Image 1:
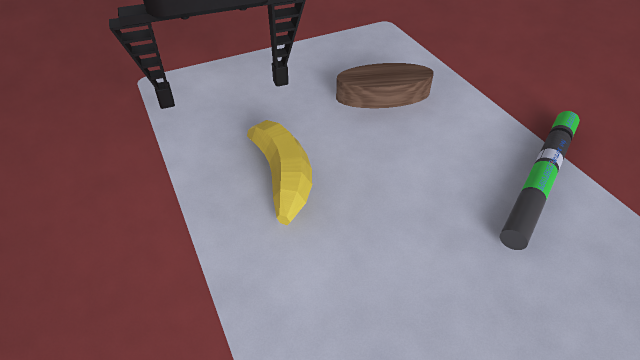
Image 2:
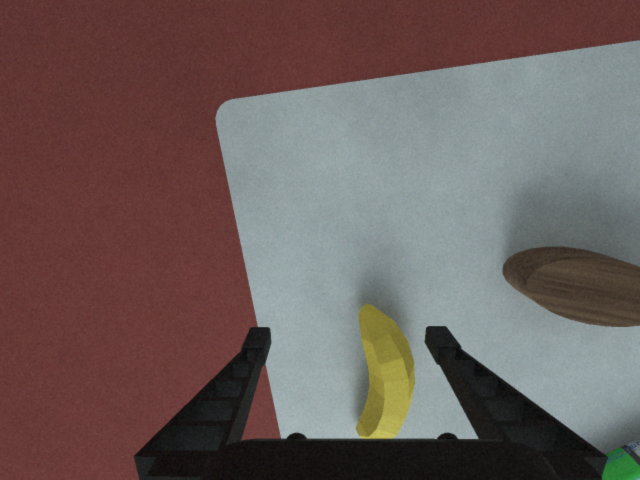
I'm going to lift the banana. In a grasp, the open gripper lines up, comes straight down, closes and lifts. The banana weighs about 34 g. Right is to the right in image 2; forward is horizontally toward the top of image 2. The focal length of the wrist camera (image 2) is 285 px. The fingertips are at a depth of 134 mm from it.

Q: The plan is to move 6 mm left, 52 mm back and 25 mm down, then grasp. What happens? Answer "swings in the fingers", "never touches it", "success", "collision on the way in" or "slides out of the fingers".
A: collision on the way in
